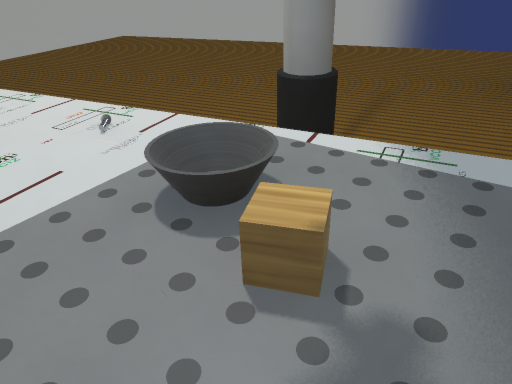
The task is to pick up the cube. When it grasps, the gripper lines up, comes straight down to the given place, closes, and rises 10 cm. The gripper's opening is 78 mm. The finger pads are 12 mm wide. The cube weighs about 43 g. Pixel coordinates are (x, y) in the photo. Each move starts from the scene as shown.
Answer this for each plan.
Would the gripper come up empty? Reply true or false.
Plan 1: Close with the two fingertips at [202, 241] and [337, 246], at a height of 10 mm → false
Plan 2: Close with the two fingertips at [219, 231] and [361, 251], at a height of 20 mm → false
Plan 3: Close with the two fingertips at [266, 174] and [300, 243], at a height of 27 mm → true
